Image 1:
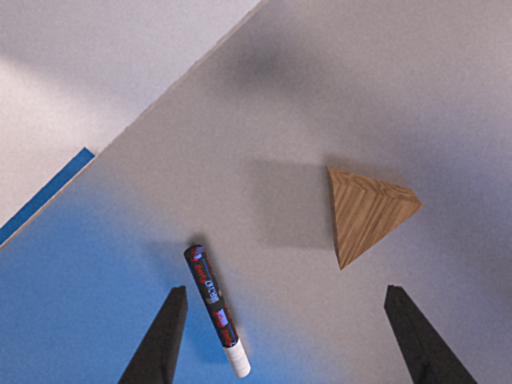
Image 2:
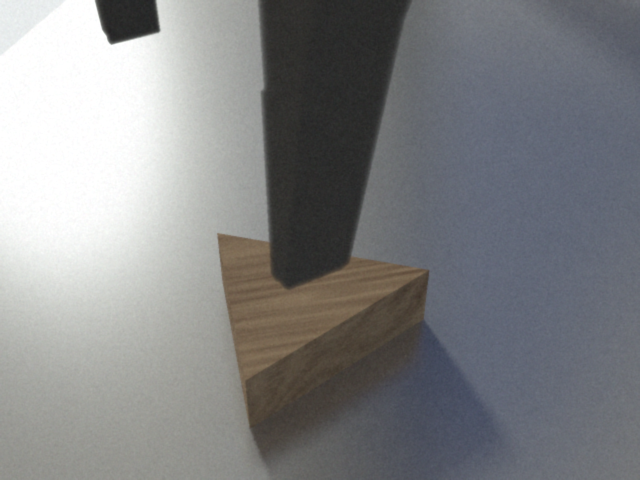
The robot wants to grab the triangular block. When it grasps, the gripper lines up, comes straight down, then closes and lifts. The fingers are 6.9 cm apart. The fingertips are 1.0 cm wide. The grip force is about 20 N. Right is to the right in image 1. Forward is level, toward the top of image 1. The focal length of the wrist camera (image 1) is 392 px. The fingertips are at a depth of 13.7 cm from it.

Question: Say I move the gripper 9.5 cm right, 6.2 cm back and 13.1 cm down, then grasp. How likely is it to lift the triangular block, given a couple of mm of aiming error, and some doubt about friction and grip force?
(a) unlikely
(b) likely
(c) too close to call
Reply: a
